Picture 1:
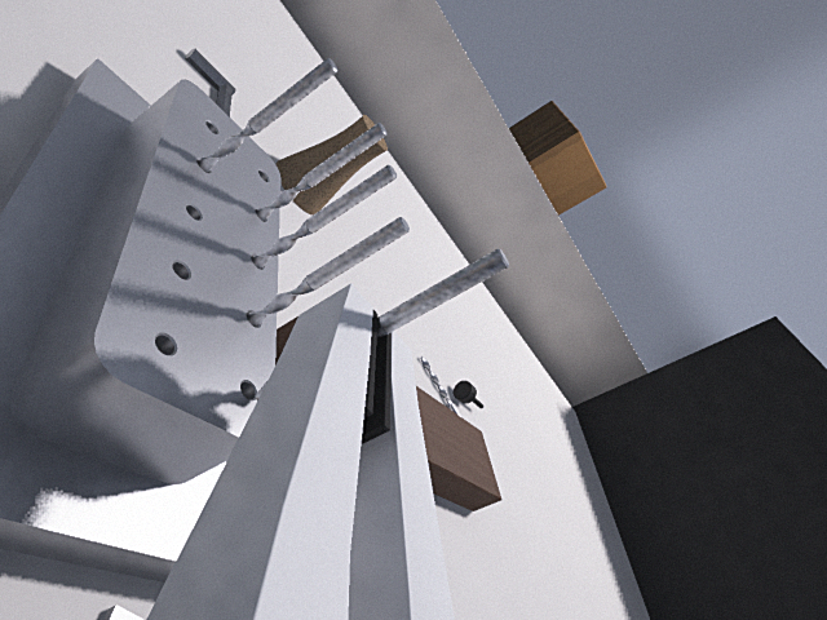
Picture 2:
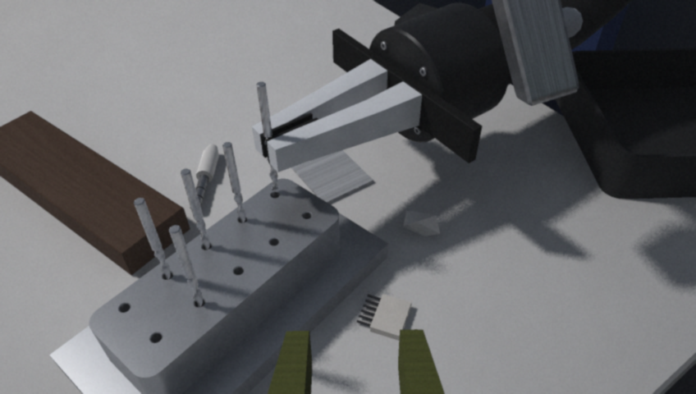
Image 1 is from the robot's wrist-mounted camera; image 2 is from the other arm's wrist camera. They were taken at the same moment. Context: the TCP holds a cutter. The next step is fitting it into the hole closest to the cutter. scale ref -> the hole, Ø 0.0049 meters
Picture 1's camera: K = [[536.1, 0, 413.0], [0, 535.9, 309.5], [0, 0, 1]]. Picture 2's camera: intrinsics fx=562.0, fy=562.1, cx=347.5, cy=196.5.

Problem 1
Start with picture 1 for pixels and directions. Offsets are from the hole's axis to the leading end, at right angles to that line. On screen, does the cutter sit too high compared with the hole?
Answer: No

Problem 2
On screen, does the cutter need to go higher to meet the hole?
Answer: Yes

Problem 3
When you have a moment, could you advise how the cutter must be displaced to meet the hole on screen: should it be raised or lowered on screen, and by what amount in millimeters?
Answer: Raised, 2 mm
